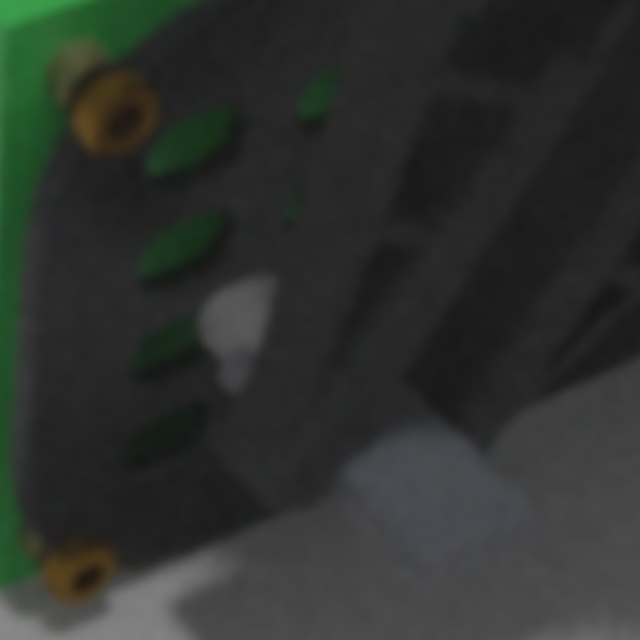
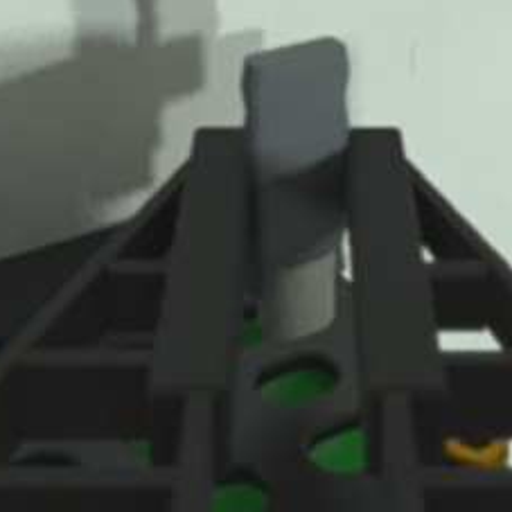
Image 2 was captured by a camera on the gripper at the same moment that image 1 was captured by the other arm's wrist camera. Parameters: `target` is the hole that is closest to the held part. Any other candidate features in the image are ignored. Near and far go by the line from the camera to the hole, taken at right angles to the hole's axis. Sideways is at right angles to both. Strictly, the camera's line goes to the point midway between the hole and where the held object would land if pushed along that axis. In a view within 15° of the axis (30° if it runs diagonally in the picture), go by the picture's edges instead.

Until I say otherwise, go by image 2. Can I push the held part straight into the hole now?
Yes. It's lined up and straight, so guide it straight in.

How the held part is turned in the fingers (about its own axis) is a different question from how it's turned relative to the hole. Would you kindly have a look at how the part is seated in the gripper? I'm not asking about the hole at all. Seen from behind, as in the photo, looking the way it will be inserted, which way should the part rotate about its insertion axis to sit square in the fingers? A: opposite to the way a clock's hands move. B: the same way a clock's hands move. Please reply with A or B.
B
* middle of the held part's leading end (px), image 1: (238, 306)
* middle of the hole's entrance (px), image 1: (189, 253)
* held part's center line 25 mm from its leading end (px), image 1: (447, 517)
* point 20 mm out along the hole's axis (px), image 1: (346, 413)
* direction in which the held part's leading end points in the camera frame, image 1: [-0.47, -0.59, 0.65]
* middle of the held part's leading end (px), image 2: (296, 320)
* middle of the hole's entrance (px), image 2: (296, 376)
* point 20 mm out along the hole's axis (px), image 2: (297, 202)
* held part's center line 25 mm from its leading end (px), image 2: (295, 90)
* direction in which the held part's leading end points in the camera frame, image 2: [0.00, 0.94, 0.34]
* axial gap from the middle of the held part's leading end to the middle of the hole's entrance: 6.6 mm
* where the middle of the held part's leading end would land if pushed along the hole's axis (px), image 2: (296, 375)
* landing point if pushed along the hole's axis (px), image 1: (188, 255)
